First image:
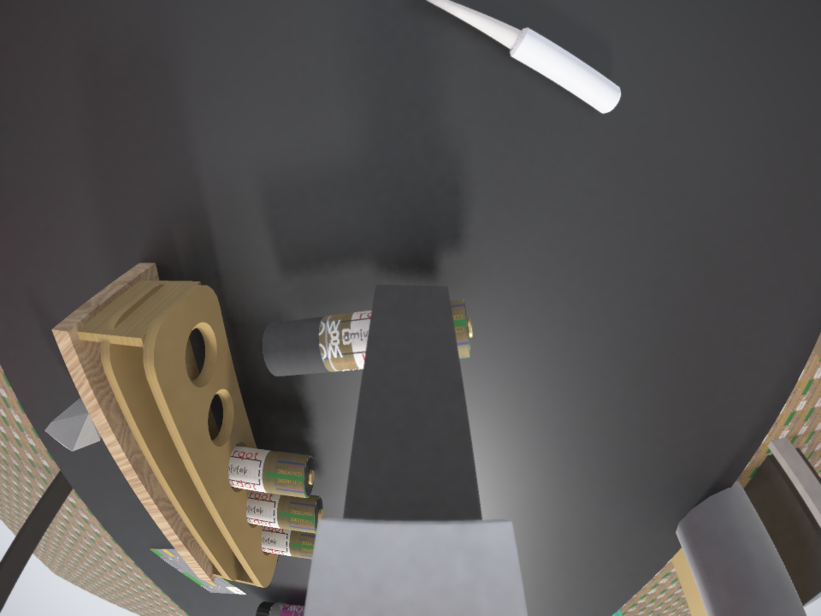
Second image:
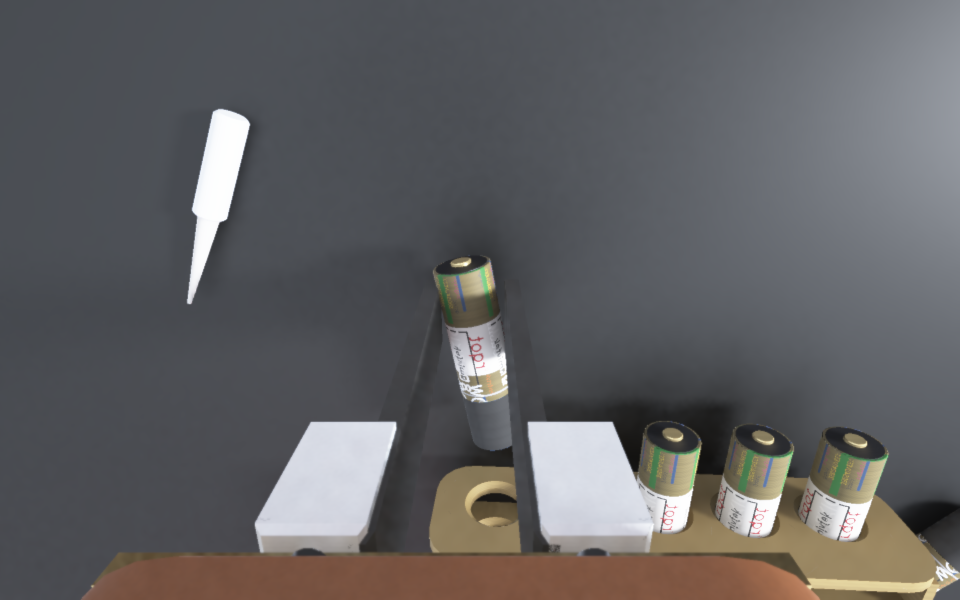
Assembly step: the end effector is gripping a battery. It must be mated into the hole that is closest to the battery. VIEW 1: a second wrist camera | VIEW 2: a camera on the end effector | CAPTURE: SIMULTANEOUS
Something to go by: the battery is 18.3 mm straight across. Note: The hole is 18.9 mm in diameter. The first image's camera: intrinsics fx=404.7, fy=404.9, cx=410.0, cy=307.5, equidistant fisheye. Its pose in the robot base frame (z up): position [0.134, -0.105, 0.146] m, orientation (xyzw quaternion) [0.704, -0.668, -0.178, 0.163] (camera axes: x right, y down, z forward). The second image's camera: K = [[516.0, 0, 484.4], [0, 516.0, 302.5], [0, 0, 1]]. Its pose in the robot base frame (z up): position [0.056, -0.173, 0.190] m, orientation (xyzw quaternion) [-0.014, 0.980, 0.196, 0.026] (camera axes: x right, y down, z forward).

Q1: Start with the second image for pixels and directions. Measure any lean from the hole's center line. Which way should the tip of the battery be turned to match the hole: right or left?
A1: Left
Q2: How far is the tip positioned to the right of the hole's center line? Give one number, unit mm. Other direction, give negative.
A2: 0
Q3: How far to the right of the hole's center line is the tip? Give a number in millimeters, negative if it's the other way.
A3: 0
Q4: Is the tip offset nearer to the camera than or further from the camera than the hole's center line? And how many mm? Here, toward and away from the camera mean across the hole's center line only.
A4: 7 mm further
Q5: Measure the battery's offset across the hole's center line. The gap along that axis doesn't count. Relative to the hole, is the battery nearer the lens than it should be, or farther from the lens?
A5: Farther
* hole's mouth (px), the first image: (202, 354)
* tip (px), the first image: (274, 349)
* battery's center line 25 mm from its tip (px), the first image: (343, 342)
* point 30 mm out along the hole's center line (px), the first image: (281, 361)
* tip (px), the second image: (497, 434)
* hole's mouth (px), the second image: (496, 502)
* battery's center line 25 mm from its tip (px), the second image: (485, 374)
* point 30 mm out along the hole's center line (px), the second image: (496, 434)
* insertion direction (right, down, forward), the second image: [0.00, 0.92, 0.38]
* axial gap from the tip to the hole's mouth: 25 mm
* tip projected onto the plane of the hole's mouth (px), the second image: (497, 489)
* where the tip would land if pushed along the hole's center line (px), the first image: (210, 344)
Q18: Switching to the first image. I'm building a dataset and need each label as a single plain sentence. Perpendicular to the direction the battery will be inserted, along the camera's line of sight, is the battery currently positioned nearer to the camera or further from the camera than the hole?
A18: It is positioned further from the camera.
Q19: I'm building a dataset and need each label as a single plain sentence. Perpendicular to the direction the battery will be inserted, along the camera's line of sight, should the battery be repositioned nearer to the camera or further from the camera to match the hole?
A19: It should be repositioned nearer to the camera.
